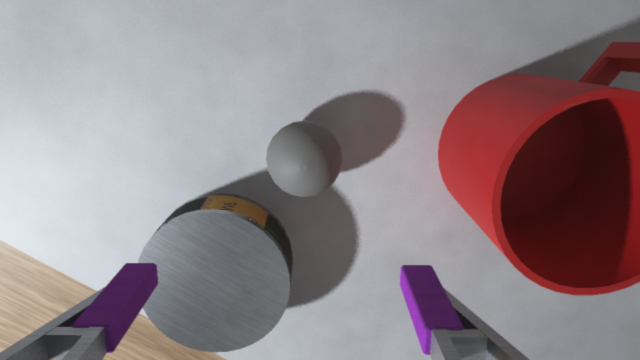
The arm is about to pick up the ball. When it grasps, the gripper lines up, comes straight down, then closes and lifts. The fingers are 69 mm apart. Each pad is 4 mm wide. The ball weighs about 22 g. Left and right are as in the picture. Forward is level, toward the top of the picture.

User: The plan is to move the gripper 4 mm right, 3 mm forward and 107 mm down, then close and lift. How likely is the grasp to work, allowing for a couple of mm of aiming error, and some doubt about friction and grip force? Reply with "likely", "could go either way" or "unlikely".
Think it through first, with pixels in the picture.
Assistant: Open fingertips: (232, 171) and (373, 172)
Their height above the table: 49 mm
Way in: clear.
Between the pads: nothing. They close 8 mm short of it.
Answer: unlikely

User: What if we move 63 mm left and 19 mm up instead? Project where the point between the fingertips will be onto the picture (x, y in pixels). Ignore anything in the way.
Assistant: (21, 309)

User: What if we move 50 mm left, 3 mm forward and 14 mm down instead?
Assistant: (122, 246)
